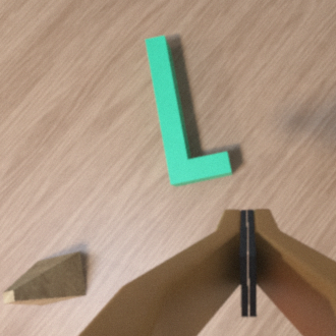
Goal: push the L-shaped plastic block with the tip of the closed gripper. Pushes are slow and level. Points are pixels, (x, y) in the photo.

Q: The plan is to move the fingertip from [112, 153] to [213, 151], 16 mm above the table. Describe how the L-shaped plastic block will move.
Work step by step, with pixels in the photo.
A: In the photo, it goes mostly right.
The center of mass is at [178, 122].
The push's line passes below the center of mass.
Pushing right, below the center of mass, turns it counterclockwise.
Answer: It slides, and turns counterclockwise by about 35° (seen from above).
